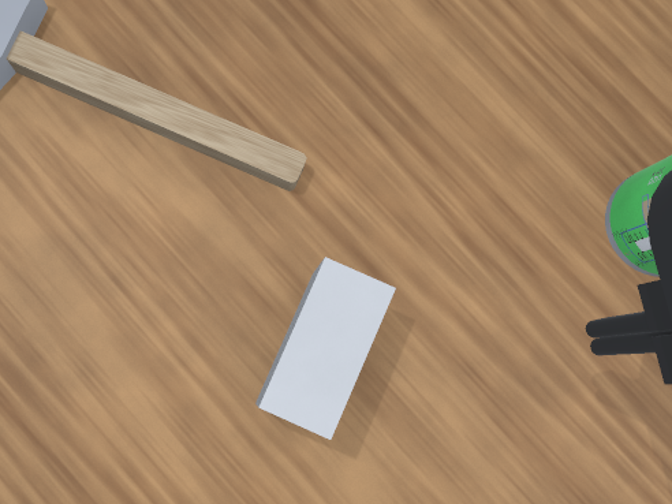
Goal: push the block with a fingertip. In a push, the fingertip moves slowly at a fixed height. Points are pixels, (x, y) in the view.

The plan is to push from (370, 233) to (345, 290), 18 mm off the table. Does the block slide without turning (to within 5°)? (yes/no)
yes
